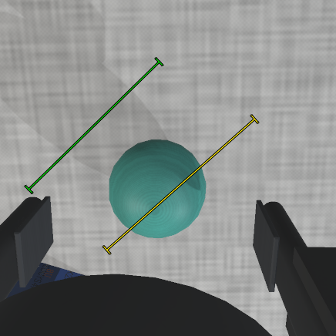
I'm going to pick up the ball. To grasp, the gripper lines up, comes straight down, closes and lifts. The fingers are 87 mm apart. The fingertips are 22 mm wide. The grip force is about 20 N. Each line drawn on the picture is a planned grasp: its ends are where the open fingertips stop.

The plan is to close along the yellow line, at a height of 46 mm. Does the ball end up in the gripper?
No.
